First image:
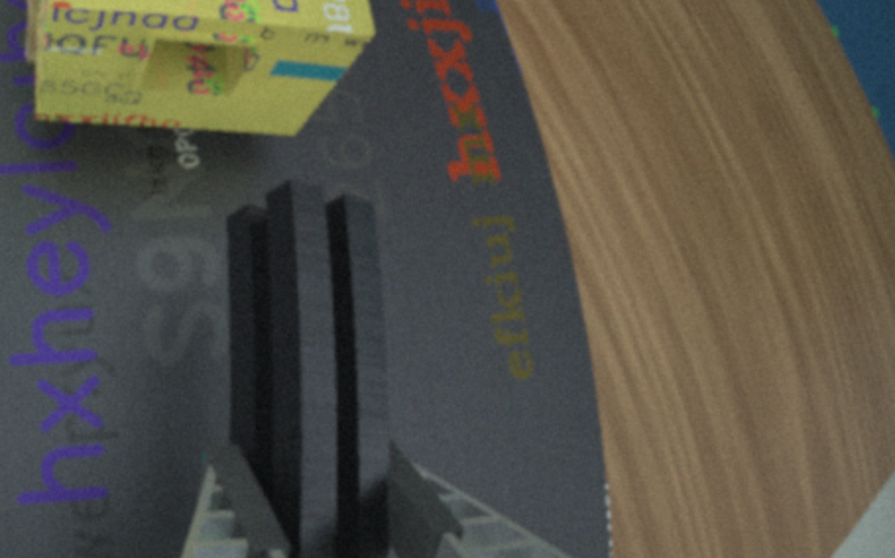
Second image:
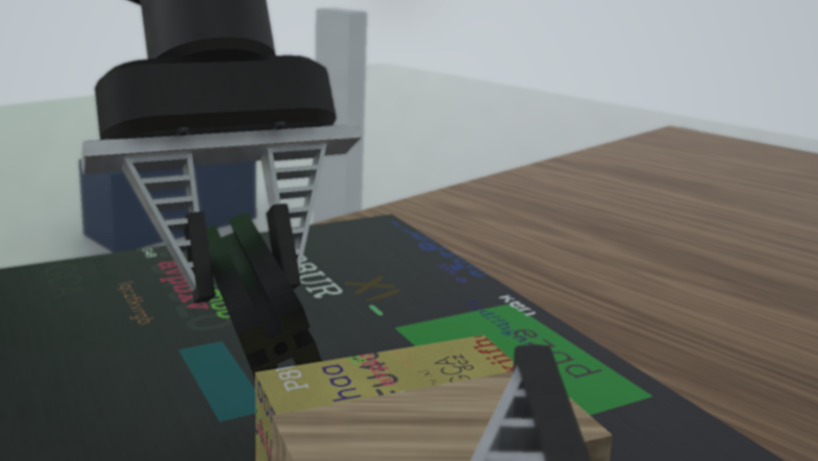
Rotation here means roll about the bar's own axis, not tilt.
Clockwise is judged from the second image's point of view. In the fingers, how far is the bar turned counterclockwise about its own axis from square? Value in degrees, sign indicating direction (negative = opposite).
18

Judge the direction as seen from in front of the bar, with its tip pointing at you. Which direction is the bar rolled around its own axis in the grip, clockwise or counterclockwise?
counterclockwise
